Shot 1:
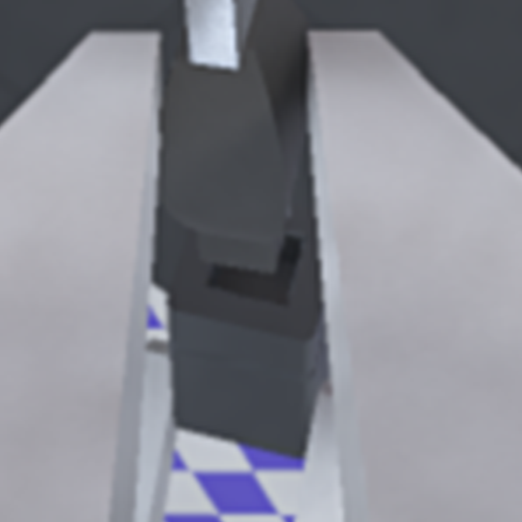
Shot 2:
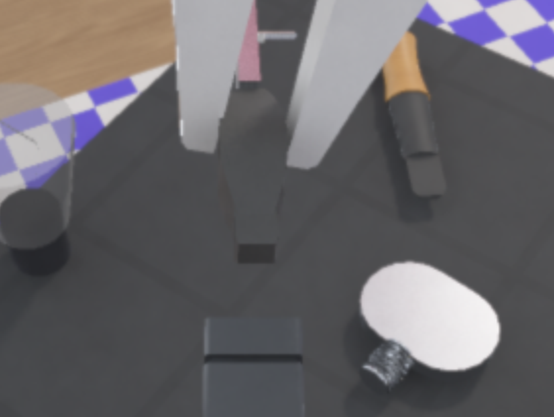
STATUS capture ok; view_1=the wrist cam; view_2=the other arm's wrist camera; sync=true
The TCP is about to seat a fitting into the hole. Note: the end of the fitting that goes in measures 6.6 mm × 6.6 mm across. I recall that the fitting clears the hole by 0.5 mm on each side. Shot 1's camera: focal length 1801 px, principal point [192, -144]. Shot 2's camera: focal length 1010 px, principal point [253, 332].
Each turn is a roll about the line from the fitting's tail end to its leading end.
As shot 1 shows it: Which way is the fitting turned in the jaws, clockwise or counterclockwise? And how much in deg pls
clockwise, 13°
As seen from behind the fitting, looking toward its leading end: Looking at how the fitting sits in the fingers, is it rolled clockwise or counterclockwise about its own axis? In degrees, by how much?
clockwise, 13°
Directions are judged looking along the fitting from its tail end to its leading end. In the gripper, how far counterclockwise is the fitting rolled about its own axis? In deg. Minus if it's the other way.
-13
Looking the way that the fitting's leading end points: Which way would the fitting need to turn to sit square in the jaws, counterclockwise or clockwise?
counterclockwise
